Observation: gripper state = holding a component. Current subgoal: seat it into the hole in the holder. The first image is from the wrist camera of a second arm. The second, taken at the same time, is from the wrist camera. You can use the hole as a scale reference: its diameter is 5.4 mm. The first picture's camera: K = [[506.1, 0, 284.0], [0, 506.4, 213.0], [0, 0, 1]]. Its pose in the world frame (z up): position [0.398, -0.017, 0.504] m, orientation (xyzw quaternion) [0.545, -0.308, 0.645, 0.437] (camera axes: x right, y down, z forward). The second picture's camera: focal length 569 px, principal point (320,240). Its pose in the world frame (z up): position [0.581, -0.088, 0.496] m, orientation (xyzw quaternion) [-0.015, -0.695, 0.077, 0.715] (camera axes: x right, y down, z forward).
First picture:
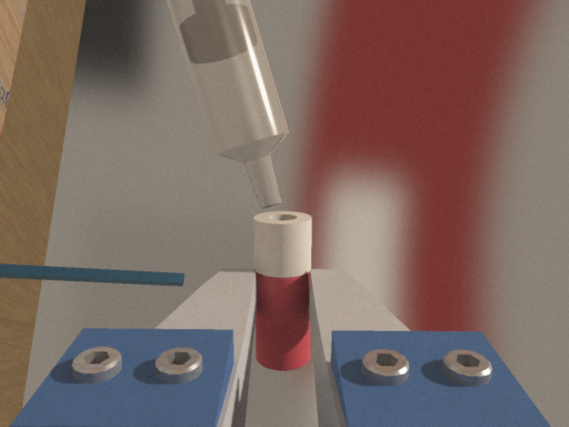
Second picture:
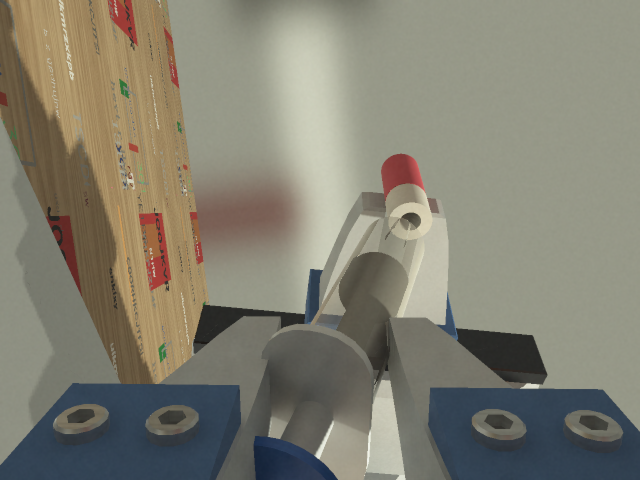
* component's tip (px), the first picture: (271,205)
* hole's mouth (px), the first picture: (282,217)
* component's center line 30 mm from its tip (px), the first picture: (223,49)
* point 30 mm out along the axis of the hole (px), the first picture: (282,51)
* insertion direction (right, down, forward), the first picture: [0.00, 0.98, 0.22]
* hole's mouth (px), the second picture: (410,221)
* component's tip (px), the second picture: (402,225)
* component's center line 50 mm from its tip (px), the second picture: (351,335)
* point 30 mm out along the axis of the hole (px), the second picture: (426,296)
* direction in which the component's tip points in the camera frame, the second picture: [0.30, -0.40, 0.87]
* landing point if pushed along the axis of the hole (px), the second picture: (401,221)
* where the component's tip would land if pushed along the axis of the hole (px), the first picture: (271,217)
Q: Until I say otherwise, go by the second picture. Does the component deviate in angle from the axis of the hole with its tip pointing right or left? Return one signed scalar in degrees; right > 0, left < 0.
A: 14
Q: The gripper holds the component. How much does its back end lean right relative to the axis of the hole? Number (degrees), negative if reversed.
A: -14
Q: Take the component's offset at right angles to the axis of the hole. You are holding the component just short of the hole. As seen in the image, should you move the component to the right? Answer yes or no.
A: Yes
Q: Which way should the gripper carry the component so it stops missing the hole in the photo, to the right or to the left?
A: It should carry it to the right.
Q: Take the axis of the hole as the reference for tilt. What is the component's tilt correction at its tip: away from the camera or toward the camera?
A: The tip needs 12° toward the camera.
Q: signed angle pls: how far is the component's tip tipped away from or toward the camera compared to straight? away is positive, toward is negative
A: +12°
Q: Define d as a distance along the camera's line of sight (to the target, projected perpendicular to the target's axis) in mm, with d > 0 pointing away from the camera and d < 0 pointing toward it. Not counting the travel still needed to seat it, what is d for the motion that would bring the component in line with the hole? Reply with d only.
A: 1
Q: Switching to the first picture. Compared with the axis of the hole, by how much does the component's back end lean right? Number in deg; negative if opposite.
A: -17
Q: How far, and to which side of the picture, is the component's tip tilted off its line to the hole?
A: 17° to the right
